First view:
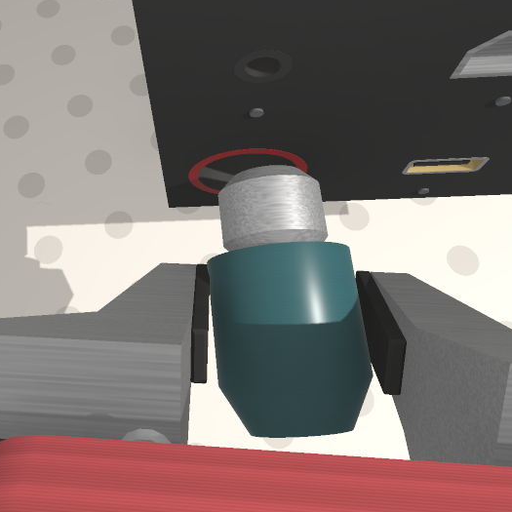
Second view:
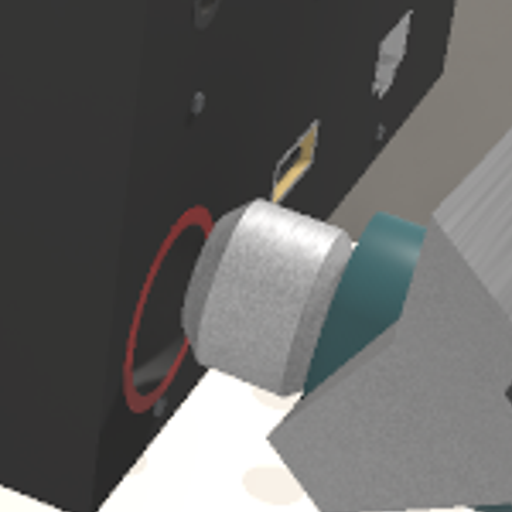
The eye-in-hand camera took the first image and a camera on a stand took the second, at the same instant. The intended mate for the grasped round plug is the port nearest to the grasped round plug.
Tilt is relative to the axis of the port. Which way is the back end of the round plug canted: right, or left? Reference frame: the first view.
It's canted right.
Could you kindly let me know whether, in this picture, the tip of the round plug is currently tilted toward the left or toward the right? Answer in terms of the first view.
The tip is tilted toward the left.
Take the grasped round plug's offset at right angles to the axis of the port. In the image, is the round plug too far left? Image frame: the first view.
No
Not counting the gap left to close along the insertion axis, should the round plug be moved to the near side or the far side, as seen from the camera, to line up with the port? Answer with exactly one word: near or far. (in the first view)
far
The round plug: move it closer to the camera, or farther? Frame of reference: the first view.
Farther
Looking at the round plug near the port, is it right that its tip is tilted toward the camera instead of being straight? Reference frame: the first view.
Yes
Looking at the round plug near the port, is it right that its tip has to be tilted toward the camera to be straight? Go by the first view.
No
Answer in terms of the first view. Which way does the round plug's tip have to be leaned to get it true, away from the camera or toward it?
Away
